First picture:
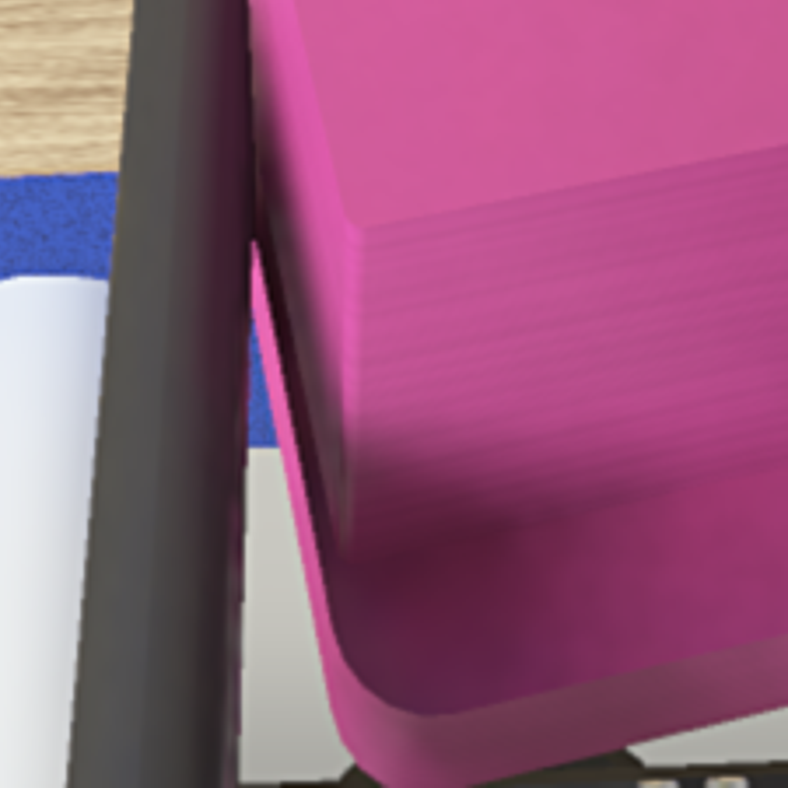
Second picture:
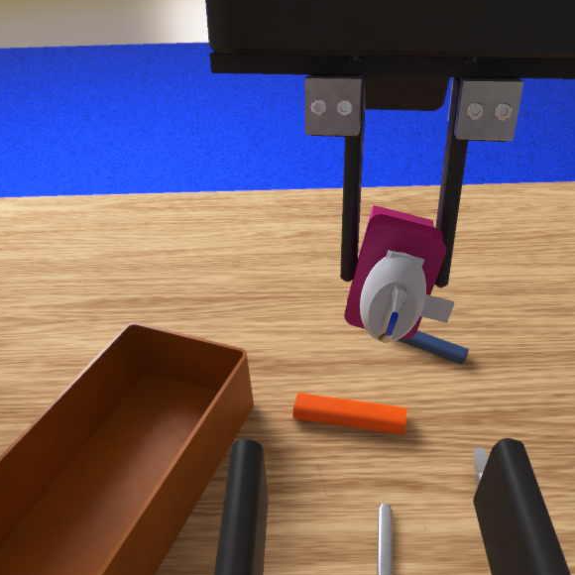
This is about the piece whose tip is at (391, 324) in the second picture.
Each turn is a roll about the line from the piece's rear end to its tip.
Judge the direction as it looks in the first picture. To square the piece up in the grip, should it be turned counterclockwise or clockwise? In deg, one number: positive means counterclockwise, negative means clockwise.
-12
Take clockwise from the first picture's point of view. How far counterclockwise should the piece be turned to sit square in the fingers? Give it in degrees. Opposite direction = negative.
-12
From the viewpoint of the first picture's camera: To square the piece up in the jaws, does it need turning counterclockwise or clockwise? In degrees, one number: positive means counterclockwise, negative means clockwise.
-12
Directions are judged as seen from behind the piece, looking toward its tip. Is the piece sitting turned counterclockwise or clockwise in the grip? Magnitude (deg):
Counterclockwise, 12 degrees
